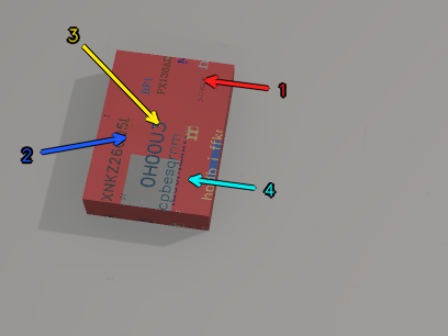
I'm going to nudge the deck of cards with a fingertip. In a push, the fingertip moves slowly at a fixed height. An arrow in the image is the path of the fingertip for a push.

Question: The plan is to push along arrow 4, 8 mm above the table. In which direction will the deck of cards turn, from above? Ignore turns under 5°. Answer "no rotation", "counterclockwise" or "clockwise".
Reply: clockwise
